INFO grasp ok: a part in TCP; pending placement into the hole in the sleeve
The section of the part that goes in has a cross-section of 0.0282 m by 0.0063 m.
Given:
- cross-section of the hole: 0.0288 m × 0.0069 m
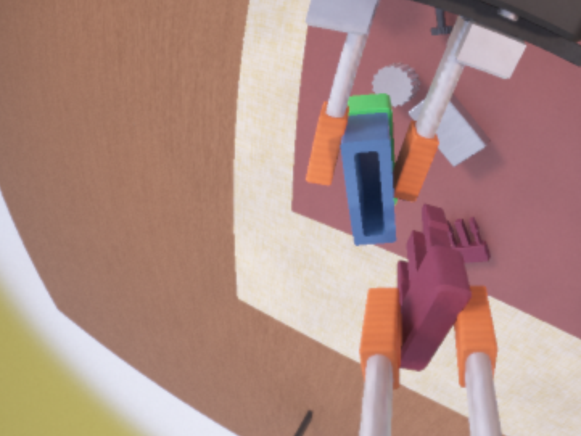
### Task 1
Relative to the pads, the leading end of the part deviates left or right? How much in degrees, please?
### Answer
left, 4.0°
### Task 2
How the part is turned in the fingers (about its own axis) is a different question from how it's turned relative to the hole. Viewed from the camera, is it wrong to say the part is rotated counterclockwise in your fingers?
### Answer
Yes
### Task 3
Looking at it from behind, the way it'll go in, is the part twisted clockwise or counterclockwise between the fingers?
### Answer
clockwise
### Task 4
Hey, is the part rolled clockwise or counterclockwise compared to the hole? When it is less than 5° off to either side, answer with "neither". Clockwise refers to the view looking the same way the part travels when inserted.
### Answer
clockwise
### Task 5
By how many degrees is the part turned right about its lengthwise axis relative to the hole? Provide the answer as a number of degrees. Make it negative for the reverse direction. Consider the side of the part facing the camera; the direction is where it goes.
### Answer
22.1
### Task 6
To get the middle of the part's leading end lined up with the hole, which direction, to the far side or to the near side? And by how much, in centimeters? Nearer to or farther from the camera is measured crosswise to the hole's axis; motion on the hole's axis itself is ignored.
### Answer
near side, 1.57 cm
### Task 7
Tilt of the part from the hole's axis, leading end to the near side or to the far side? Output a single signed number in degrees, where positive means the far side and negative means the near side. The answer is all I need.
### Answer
-1.3
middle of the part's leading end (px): (418, 238)
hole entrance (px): (370, 196)
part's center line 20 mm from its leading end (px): (423, 281)
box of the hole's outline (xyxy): [353, 150, 385, 236]
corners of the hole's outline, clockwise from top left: (353, 153), (378, 150), (385, 234), (363, 236)
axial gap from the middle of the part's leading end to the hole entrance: 0.20 cm
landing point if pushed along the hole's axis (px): (418, 234)
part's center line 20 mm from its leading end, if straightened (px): (425, 279)
